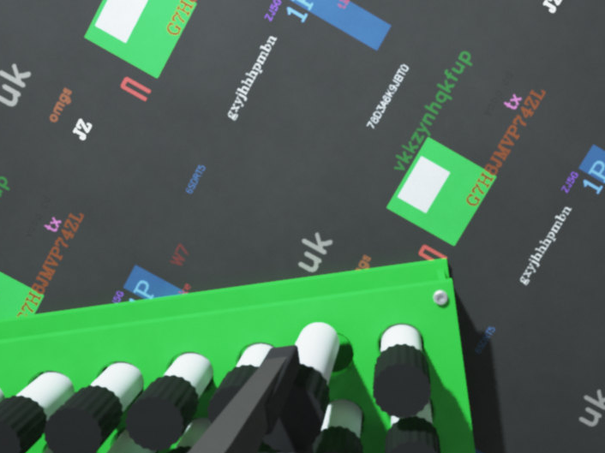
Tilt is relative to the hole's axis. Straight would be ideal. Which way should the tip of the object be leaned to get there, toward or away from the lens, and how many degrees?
Toward the lens, 5°
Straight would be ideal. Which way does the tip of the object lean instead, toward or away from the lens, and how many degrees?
Away from the lens, 5°
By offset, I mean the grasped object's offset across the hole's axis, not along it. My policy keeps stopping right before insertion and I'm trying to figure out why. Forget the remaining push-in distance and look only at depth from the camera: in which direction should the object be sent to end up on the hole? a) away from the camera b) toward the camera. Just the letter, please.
a
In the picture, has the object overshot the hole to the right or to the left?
It has overshot to the left.
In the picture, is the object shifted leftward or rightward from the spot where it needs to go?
It's shifted leftward.
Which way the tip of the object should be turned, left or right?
It should be turned to the left.
